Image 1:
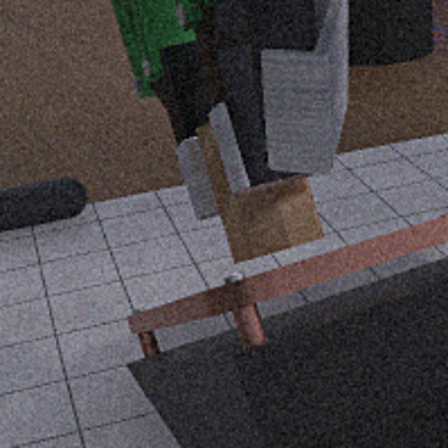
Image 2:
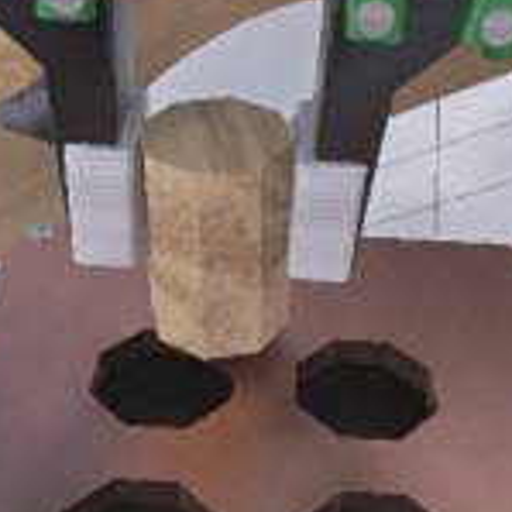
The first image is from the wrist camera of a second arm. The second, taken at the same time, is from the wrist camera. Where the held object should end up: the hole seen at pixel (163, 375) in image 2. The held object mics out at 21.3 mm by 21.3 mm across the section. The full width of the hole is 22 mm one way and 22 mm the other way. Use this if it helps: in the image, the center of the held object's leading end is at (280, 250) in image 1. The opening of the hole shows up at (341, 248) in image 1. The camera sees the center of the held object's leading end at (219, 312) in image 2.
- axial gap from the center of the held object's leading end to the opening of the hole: 4 mm
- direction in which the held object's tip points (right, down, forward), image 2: [-0.01, 0.78, 0.63]
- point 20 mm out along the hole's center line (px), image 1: (315, 167)

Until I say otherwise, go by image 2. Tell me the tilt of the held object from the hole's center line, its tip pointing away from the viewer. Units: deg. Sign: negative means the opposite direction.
0

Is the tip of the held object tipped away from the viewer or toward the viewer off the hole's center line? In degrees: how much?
0°
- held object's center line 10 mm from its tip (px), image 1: (268, 210)
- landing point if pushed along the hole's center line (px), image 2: (219, 330)
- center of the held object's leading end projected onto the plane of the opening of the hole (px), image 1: (285, 266)
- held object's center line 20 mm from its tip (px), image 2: (217, 210)
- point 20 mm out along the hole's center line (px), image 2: (160, 275)
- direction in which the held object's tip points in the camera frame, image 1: [0.28, 0.96, 0.02]

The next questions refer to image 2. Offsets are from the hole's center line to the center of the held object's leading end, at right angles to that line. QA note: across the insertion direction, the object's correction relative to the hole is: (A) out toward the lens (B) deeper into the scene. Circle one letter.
A

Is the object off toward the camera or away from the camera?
away from the camera
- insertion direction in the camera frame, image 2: [-0.04, 0.78, 0.63]

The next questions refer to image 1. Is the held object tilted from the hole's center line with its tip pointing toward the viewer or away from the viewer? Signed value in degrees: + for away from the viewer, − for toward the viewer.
2

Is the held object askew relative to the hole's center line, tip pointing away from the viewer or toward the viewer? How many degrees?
2° away

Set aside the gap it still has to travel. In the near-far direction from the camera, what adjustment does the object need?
Move it nearer the camera.

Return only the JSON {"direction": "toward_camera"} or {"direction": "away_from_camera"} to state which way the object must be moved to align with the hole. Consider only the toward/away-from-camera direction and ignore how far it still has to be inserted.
{"direction": "toward_camera"}
